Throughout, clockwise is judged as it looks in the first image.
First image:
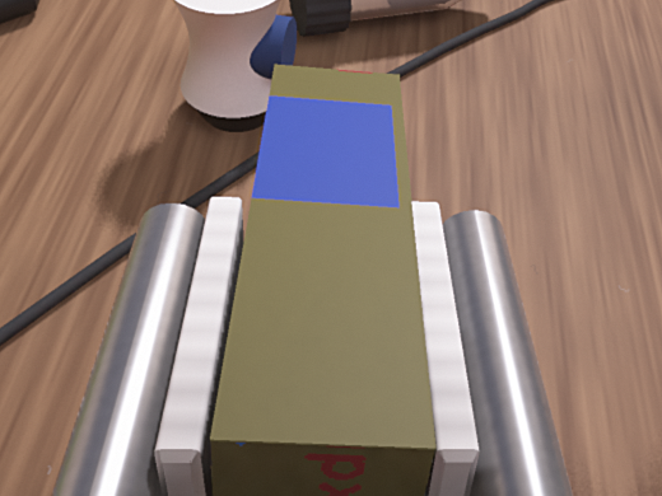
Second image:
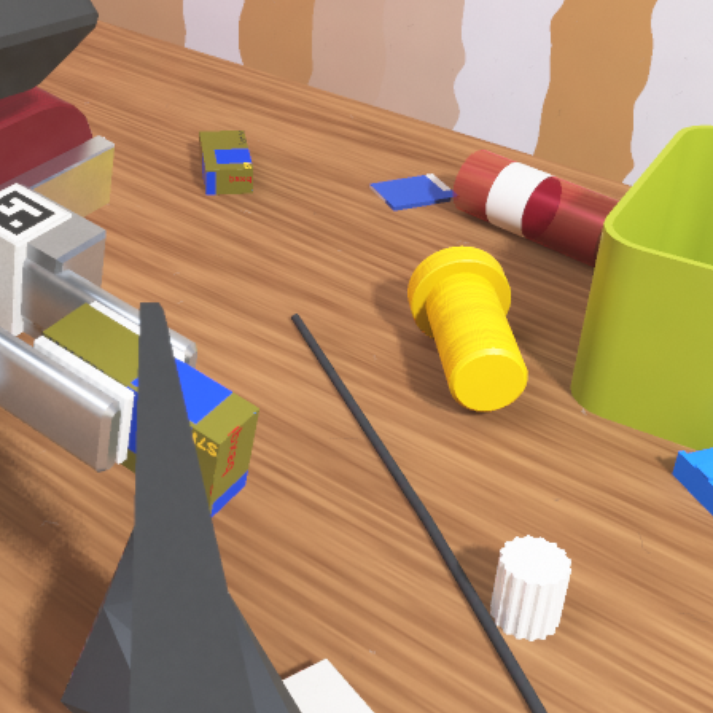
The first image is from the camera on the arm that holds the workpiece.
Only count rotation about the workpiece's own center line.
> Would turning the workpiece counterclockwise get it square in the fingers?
yes

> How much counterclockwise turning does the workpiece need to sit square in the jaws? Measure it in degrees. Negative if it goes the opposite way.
2.6

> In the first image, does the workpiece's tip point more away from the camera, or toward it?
away
